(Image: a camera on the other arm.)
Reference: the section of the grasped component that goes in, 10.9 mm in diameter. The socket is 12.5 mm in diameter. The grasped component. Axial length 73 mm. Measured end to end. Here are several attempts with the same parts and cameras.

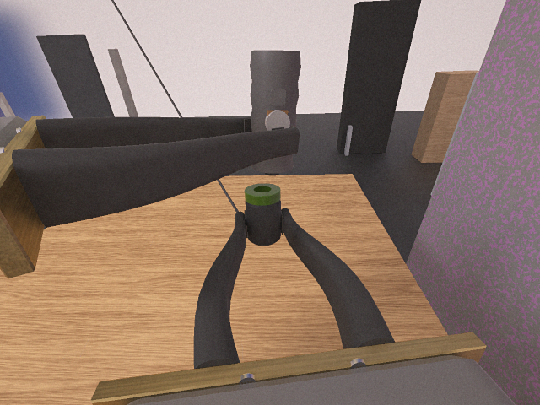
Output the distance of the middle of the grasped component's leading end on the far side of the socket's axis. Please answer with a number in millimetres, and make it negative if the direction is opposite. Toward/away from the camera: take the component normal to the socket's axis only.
+7.7
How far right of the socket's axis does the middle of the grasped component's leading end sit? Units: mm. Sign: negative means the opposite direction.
+6.9
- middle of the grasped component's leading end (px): (271, 173)

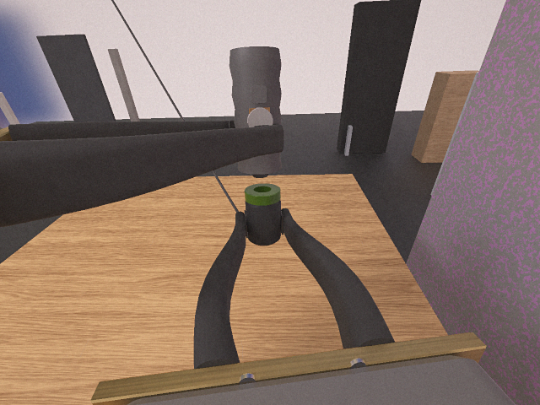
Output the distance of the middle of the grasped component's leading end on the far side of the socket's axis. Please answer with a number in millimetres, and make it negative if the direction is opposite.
+1.2
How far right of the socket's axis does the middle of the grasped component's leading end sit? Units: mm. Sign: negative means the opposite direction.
-1.1
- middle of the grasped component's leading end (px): (260, 175)

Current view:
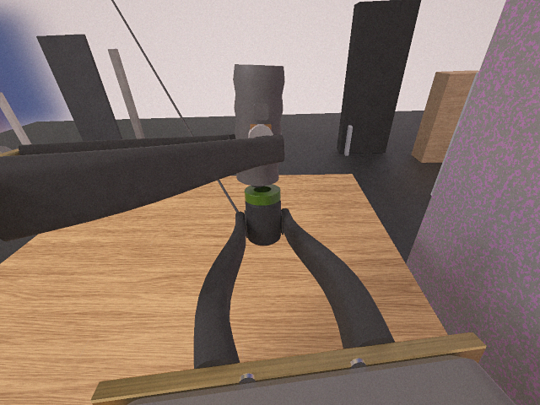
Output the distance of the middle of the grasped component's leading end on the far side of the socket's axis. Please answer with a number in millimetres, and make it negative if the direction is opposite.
+3.8
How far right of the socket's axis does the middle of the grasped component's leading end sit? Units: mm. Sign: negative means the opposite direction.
-3.3
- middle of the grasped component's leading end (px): (257, 184)

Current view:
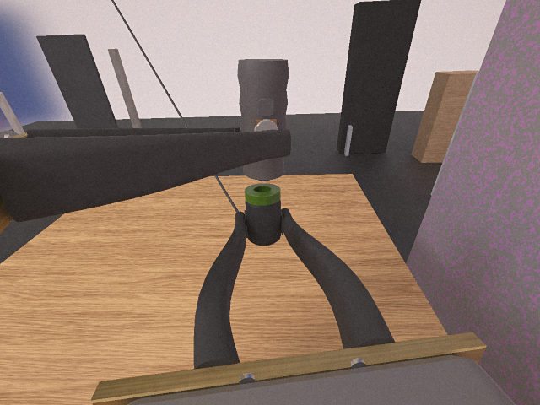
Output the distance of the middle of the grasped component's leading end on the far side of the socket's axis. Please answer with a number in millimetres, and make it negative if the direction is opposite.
+8.3
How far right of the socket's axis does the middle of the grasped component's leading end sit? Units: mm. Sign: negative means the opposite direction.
+1.4
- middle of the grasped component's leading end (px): (264, 178)

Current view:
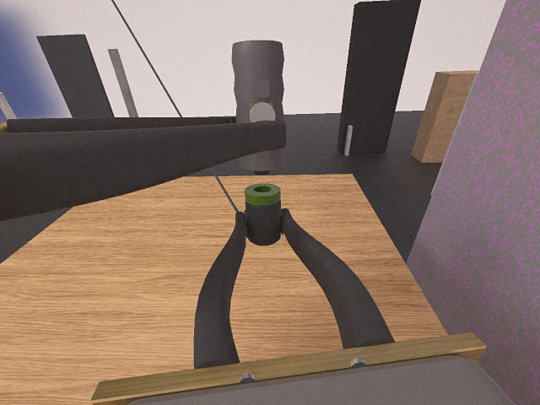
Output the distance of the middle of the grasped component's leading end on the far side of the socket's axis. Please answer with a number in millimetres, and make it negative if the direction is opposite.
0.0
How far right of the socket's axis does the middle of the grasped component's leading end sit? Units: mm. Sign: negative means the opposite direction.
0.0
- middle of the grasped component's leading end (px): (261, 172)
